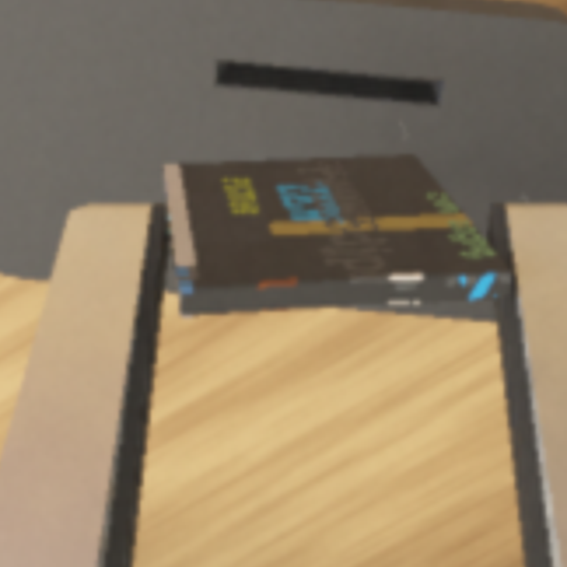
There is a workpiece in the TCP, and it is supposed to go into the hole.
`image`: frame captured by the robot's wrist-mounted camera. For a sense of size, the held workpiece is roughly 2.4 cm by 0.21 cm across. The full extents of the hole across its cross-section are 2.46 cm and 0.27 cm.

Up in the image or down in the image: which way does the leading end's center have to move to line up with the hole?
up

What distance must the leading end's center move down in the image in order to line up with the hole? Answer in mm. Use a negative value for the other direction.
-4.5

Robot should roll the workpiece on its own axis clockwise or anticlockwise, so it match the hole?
clockwise

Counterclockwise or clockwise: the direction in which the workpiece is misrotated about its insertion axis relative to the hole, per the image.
counterclockwise

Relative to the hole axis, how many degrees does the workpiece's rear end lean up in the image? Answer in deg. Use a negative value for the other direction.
-1

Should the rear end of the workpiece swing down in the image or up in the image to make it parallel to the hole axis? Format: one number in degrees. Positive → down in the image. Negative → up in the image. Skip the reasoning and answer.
-1

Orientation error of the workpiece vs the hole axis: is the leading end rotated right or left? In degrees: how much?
left, 10°
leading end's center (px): [290, 169]
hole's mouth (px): [329, 83]
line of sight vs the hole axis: 11°
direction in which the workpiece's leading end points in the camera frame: [-0.16, -0.22, 0.96]
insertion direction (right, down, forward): [0.02, -0.19, 0.98]
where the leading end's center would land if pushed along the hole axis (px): [298, 122]
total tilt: 10°
